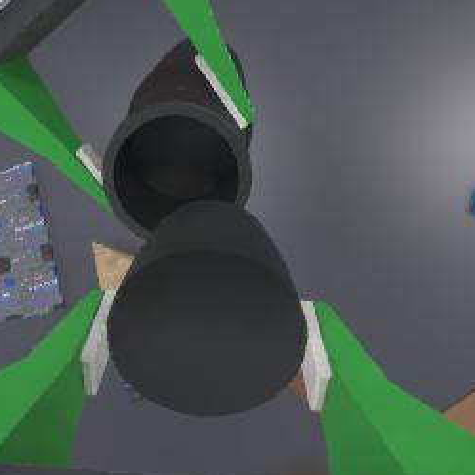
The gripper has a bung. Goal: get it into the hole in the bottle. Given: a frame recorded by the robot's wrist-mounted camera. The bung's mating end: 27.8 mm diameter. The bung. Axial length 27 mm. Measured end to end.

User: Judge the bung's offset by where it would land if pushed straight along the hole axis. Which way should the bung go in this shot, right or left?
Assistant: It should go left.
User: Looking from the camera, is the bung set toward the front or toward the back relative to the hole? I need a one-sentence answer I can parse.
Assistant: It is set toward the back.
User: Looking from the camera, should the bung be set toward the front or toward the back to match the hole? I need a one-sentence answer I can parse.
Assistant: It should be set toward the front.
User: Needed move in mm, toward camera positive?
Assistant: 6 mm
